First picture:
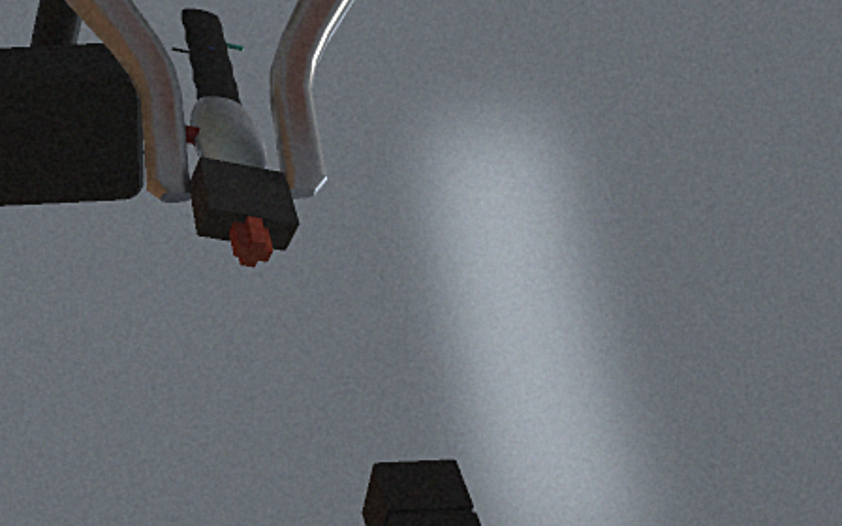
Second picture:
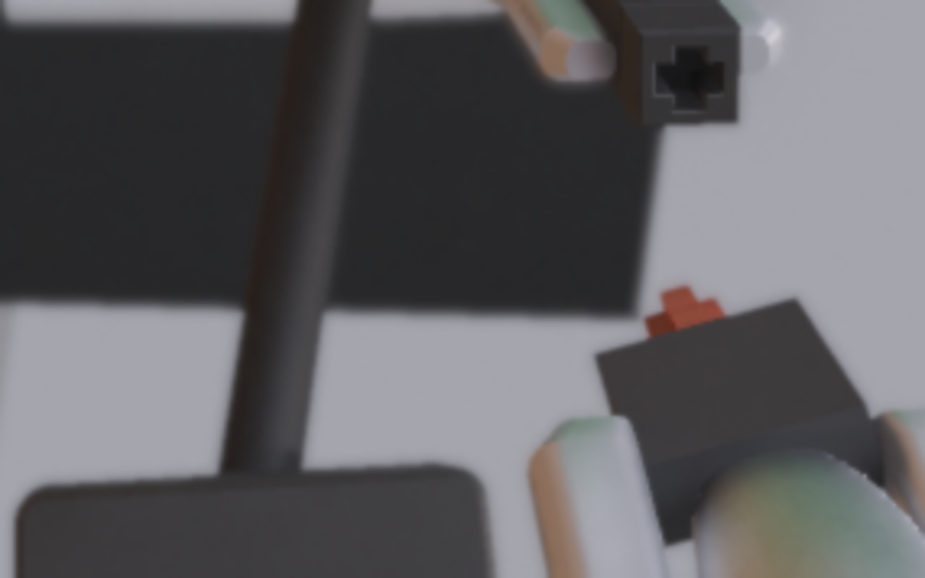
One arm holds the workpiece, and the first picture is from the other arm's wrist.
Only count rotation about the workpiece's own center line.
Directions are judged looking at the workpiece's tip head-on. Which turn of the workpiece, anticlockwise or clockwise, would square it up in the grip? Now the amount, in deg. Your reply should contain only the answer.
16° anticlockwise
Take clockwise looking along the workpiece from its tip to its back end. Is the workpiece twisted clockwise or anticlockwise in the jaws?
Clockwise
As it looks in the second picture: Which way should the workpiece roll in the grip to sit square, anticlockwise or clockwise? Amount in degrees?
16° clockwise
